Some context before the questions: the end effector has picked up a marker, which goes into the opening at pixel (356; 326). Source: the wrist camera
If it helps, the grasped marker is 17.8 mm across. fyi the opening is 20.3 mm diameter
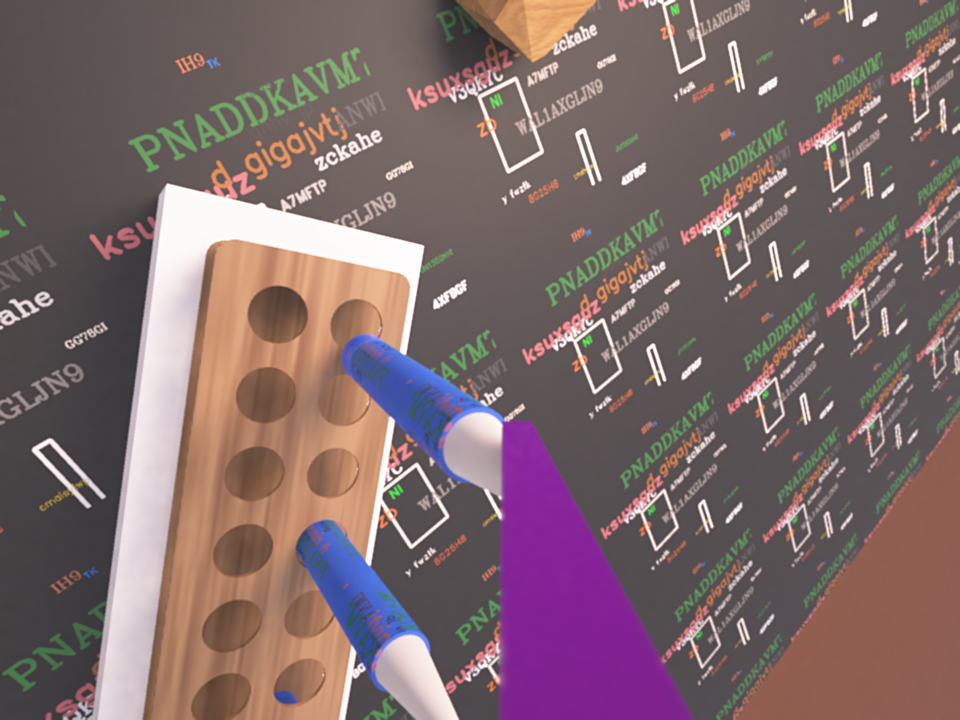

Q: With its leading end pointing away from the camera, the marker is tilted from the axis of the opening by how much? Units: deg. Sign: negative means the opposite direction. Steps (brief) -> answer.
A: If it were straight, the marker would be seen about 23° from end-on
It's seen about 19° from end-on
Its rear end leans 23 - 19 = 4° towards the camera, so its leading end points away from the camera
=> +4

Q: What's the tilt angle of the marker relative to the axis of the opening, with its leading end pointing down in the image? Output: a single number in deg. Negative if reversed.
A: -4

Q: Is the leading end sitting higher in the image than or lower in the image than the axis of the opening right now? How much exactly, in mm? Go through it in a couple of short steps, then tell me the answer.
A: Leading end at (364, 356), opening at (356, 326)
Gap along the axis ≈ 2.6 mm
Pushed straight in, it lands at (362, 355)
Its miss has a component of 25.9 px down in the image
Scale that way ≈ 2.64 px/mm
Offset = 25.9 / 2.64 = 9.8 mm
=> lower, 9.8 mm

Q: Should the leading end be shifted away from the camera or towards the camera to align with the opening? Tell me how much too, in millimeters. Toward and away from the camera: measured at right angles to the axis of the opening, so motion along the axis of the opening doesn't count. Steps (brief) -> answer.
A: Leading end at (364, 356), opening at (356, 326)
Gap along the axis ≈ 2.6 mm
Pushed straight in, it lands at (362, 355)
Its miss has a component of 15.6 px away from the camera
Scale that way ≈ 2.51 px/mm
Offset = 15.6 / 2.51 = 6.2 mm
=> towards, 6.2 mm
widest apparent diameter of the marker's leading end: 42 px
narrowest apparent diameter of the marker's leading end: 40 px
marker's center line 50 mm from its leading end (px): (406, 390)
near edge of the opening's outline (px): (332, 316)
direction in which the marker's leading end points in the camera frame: [-0.43, -0.21, 0.88]
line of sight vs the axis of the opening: 21 degrees
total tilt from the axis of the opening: 7 degrees
